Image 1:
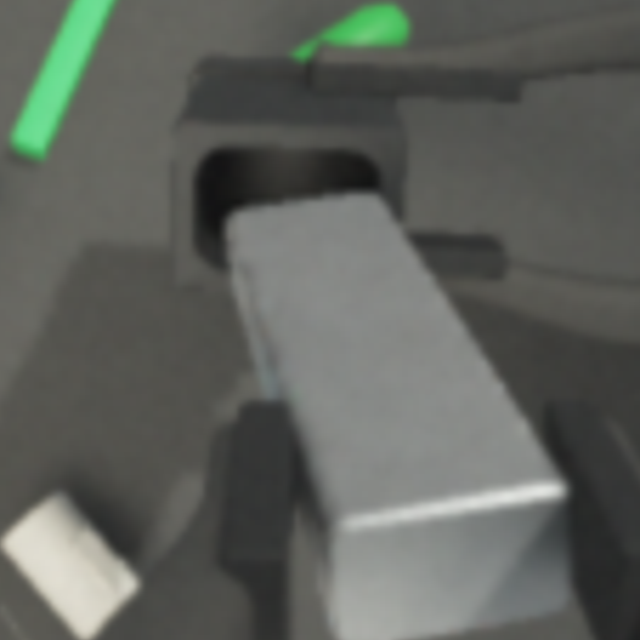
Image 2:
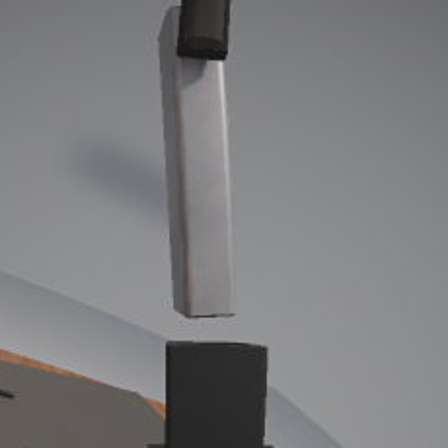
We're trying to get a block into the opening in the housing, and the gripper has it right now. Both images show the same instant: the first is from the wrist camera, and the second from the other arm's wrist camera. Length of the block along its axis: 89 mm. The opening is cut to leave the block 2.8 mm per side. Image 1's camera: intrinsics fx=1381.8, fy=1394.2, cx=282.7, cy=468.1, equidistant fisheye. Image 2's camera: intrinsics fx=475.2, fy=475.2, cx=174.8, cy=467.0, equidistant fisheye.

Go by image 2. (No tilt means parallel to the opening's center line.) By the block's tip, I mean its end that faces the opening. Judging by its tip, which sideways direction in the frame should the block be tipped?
Left

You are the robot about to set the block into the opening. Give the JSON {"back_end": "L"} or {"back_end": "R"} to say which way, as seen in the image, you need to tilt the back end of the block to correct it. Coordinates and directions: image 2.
{"back_end": "R"}

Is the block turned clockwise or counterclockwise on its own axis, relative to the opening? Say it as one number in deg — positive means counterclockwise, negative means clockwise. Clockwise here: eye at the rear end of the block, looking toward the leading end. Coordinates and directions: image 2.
8.6

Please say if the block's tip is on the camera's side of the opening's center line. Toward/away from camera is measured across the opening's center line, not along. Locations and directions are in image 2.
yes

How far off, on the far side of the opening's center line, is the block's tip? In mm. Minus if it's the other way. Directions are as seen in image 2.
-3.4

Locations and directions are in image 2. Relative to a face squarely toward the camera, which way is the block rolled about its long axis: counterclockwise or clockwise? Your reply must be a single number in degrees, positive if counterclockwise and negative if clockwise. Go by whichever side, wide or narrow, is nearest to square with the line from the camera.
12.1

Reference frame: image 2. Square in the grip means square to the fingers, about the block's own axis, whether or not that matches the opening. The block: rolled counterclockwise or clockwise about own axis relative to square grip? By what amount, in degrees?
counterclockwise, 5.2°

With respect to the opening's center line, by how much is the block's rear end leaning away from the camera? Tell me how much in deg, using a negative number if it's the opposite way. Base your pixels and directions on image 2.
-8.8

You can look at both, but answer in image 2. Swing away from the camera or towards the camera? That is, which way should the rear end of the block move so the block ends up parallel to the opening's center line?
away
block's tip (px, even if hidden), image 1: (307, 246)
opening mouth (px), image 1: (287, 211)
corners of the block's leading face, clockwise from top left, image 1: (229, 215), (377, 194), (383, 276), (239, 297)
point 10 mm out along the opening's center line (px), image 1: (286, 228)
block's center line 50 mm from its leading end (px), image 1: (373, 390)
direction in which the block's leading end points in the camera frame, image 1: [-0.13, -0.47, 0.87]
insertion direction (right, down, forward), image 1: [0.01, -0.42, 0.91]
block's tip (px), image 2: (203, 312)
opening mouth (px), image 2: (212, 343)
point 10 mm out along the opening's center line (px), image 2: (212, 309)
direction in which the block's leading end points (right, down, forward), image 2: [0.05, 0.90, 0.43]
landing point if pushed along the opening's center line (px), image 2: (202, 343)
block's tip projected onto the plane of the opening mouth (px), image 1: (307, 230)
